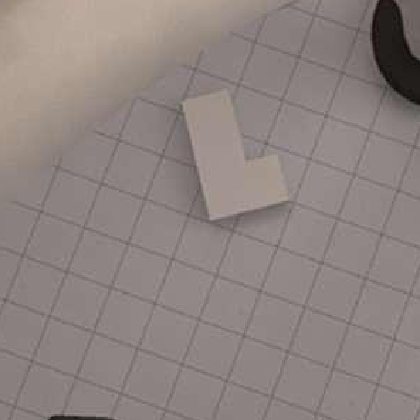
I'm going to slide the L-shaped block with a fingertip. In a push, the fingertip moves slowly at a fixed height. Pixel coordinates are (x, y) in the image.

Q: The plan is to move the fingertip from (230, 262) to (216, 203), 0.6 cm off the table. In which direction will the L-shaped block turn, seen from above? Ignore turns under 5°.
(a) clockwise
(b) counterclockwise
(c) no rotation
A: a
